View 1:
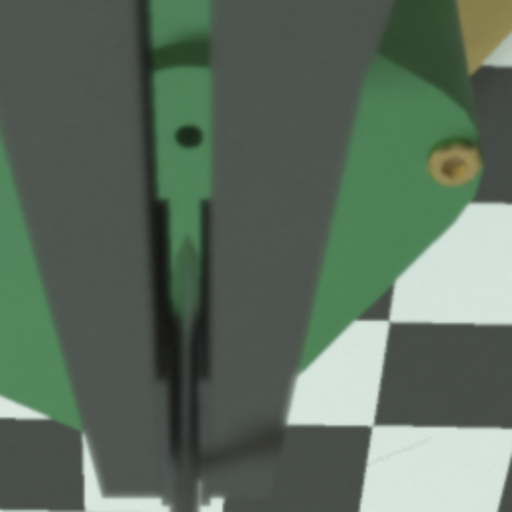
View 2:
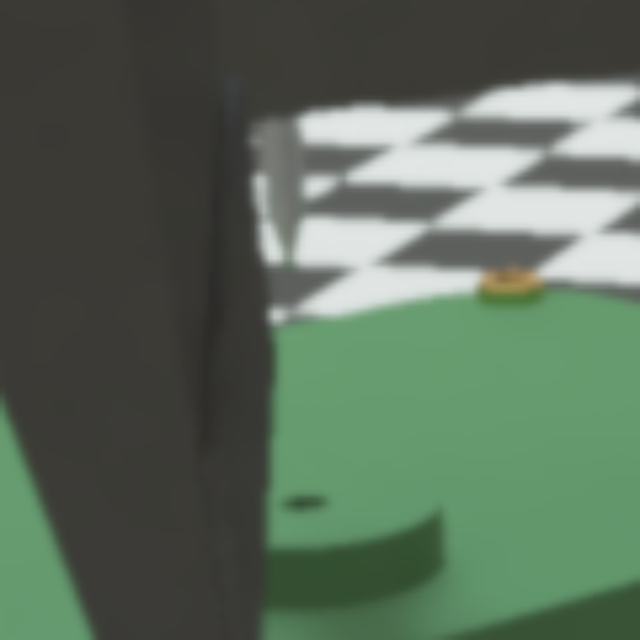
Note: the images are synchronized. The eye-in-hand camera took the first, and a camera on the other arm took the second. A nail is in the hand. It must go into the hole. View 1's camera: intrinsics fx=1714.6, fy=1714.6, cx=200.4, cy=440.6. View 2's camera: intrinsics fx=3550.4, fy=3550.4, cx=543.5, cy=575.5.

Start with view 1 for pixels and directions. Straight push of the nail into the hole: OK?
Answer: Yes. It's lined up and straight, so guide it straight in.
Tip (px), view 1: [187, 235]
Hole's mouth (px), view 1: [189, 136]
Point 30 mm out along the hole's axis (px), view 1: [186, 367]
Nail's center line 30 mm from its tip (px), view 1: [184, 496]
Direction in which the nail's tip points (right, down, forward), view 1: [0.00, -0.74, 0.67]
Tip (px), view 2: [289, 267]
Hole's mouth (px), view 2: [304, 503]
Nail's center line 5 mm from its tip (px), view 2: [284, 179]
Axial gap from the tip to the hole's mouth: 14 mm
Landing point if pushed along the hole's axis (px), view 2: [303, 502]
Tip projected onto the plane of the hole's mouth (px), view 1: [188, 137]
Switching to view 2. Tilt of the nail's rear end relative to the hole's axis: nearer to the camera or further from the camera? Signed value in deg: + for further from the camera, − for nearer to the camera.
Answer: 0
